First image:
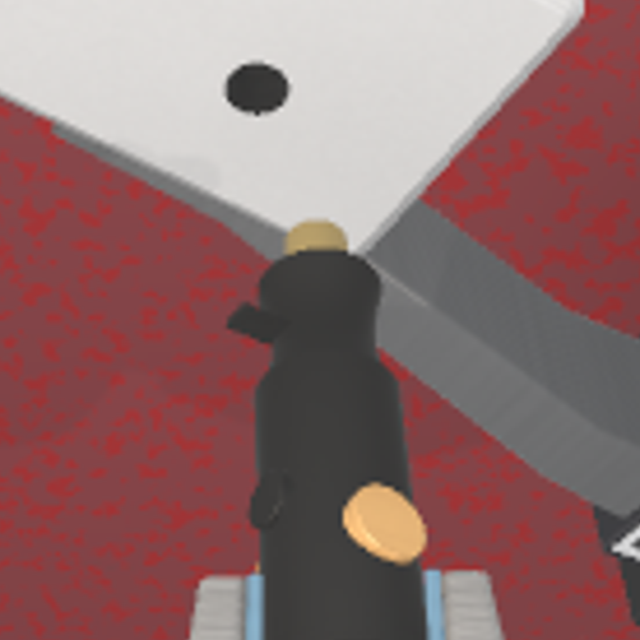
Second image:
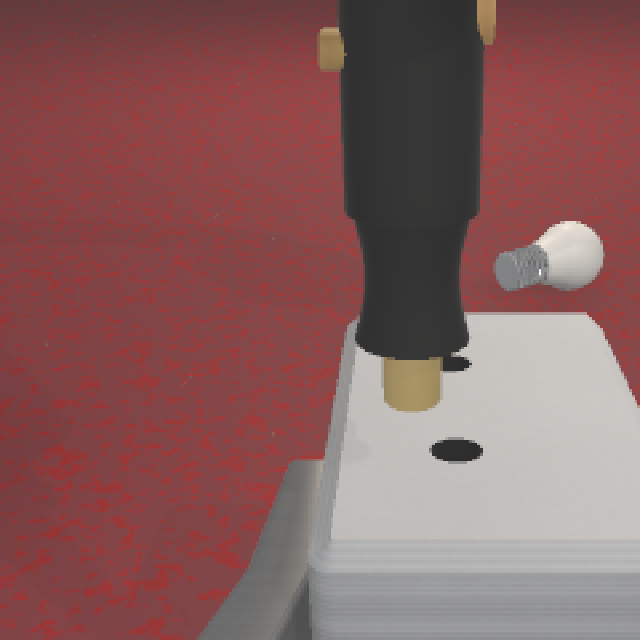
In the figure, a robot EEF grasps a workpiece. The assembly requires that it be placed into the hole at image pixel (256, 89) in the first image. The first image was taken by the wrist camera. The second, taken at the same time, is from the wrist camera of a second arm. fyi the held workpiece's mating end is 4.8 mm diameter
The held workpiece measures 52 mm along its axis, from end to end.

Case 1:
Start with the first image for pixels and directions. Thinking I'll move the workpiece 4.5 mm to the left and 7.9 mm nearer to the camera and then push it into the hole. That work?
Yes. It's already straight, so go ahead.
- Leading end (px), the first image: (315, 241)
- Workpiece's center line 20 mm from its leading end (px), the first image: (330, 441)
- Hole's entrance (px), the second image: (456, 450)
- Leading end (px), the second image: (412, 399)
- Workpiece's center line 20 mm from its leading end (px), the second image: (411, 157)
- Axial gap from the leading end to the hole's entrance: 8.9 mm
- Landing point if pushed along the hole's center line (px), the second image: (412, 492)
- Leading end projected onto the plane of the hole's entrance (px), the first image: (313, 167)

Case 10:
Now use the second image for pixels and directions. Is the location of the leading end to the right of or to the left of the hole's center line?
Left
